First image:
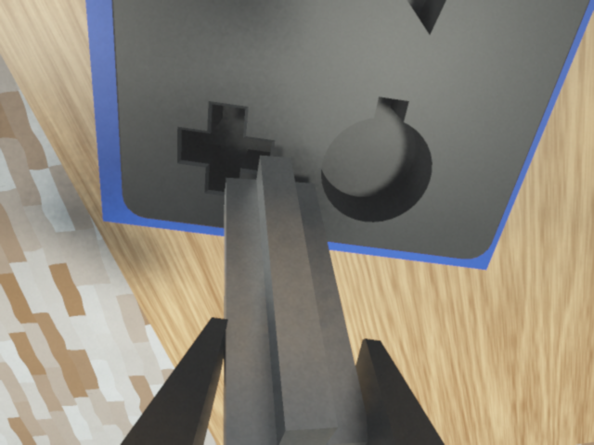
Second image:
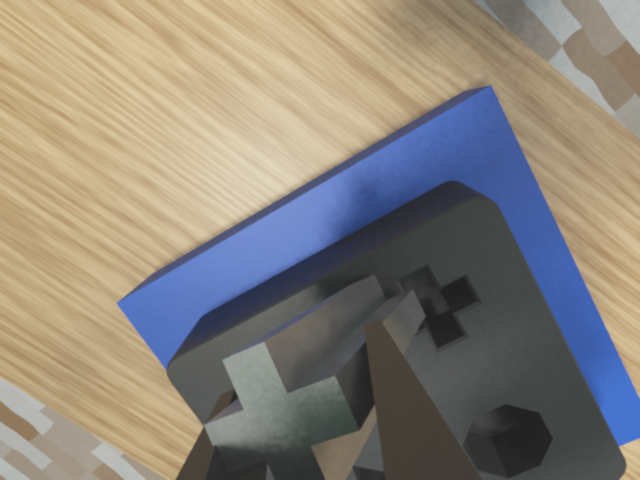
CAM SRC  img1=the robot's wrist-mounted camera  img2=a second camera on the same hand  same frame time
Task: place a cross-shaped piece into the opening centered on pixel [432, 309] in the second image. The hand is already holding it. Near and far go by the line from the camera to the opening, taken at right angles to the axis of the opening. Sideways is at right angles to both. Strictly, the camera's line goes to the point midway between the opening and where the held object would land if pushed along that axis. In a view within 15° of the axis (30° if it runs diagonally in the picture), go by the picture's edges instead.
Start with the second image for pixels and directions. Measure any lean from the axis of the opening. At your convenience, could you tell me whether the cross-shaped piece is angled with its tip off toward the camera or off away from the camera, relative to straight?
Away

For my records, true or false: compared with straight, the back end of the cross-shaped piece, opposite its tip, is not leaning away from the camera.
True

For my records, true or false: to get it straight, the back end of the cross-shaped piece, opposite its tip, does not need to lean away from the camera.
False

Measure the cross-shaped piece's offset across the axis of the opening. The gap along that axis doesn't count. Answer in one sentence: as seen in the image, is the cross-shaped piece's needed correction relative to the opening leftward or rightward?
Its needed correction is rightward.

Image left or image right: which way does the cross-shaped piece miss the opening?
Image left

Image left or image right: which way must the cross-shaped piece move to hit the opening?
Image right

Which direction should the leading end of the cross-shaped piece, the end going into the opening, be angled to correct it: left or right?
left
